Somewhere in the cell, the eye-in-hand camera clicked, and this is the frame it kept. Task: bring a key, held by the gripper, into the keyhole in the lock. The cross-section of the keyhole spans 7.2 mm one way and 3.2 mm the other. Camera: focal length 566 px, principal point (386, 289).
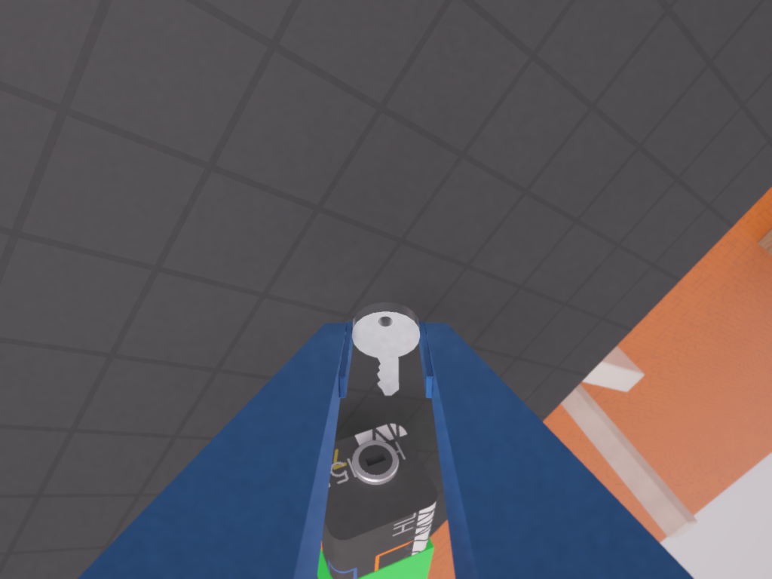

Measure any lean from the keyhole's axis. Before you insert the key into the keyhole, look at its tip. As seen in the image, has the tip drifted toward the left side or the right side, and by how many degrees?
The right side, 4 degrees

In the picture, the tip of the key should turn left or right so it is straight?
left

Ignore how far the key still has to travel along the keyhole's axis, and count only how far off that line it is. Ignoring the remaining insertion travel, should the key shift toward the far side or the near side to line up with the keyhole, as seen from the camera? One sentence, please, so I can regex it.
It should shift toward the far side.

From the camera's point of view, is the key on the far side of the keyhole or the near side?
The near side

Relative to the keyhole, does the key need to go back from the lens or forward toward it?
Back from the lens, 2.7 mm.

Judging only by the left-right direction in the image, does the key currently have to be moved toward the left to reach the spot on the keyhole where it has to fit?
Yes

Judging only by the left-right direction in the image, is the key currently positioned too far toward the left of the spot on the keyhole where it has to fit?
No

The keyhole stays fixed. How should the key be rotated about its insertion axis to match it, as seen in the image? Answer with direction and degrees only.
counterclockwise 23 degrees

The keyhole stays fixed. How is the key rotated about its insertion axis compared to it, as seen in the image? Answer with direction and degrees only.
clockwise 23 degrees
